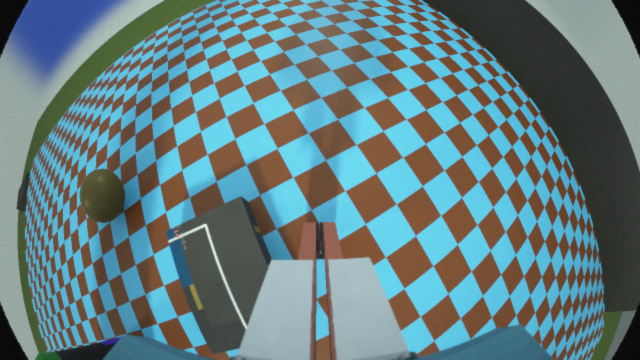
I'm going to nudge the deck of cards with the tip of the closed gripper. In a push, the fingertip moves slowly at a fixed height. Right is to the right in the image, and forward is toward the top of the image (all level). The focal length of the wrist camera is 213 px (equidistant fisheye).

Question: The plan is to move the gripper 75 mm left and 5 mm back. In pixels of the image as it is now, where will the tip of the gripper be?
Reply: (212, 233)

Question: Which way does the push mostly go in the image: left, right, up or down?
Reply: left

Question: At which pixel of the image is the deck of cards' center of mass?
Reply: (227, 279)

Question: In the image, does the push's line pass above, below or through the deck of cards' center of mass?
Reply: Above it

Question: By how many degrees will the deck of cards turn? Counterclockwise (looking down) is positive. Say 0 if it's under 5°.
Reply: 41

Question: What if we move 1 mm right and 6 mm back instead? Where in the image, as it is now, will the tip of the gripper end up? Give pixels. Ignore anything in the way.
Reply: (320, 239)
